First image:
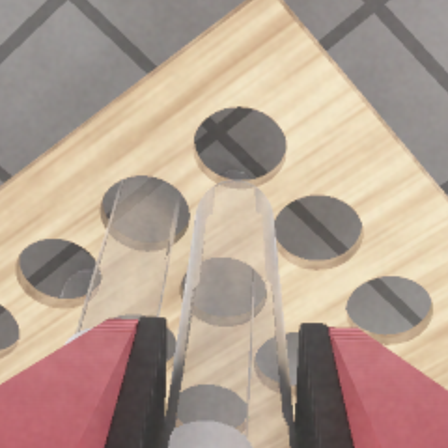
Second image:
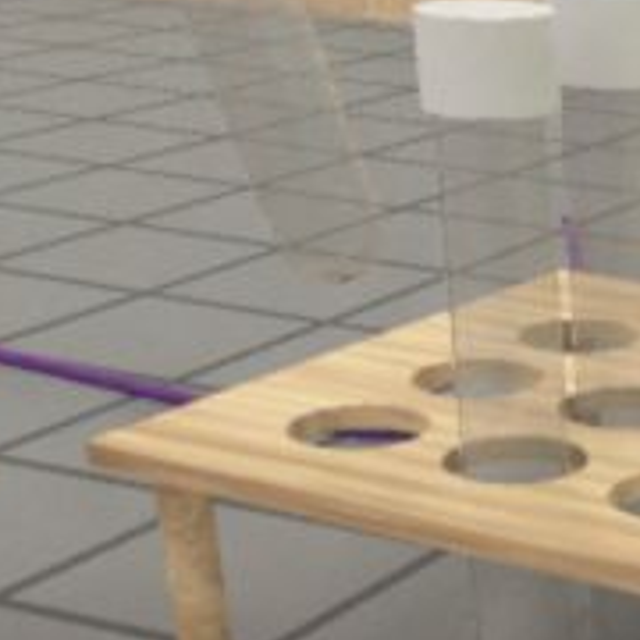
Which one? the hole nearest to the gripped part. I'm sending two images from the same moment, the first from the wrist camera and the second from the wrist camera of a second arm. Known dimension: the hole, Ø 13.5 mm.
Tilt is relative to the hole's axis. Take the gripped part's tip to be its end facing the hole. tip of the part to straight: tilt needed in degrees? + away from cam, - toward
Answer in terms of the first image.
-15°
